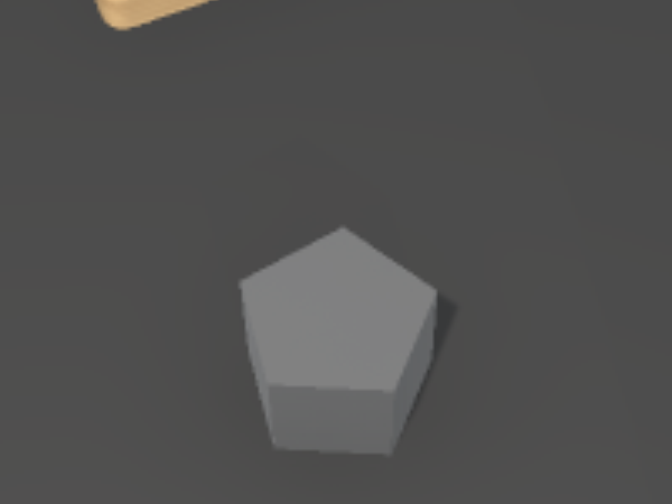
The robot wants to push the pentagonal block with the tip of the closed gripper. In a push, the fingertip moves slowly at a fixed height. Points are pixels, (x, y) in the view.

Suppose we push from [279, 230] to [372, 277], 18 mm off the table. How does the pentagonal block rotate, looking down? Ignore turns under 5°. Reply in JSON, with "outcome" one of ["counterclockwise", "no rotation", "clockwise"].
{"outcome": "clockwise"}

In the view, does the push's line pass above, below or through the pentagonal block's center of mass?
Above it

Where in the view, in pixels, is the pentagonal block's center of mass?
[337, 348]

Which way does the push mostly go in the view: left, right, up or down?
right
